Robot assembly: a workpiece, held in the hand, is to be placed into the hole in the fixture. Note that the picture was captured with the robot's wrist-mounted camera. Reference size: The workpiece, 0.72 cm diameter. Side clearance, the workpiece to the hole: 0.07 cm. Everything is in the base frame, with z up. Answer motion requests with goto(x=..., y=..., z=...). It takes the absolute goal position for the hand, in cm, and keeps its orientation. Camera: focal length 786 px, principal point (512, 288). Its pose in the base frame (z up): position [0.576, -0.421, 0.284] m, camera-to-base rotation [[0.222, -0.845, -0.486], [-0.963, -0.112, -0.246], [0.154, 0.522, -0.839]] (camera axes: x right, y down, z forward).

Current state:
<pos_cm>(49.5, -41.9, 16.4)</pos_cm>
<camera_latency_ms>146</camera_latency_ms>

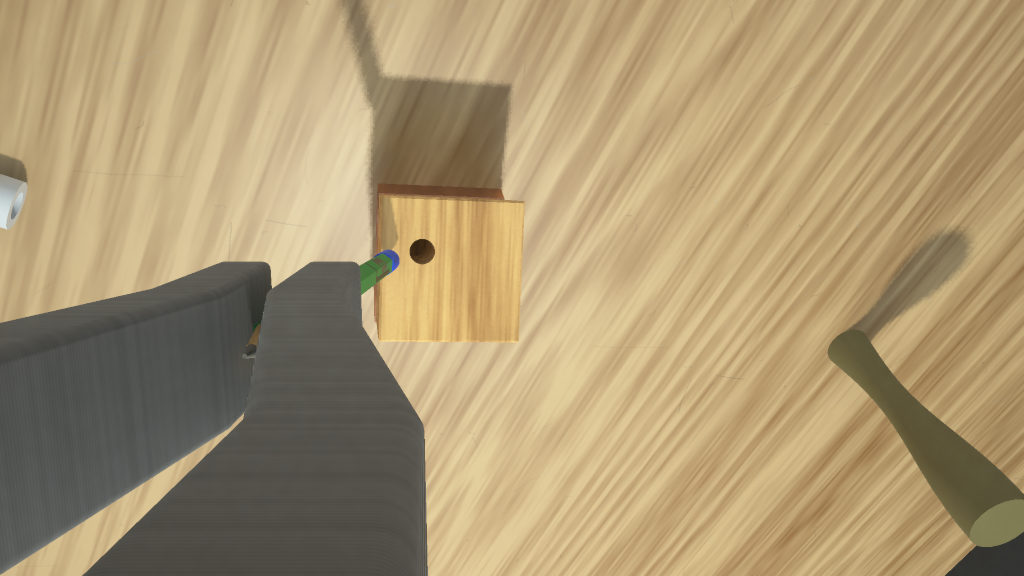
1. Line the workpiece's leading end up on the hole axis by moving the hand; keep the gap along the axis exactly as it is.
goto(x=49.9, y=-43.0, z=16.3)

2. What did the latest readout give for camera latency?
146 ms

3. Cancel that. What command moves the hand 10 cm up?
goto(x=49.5, y=-41.9, z=26.4)
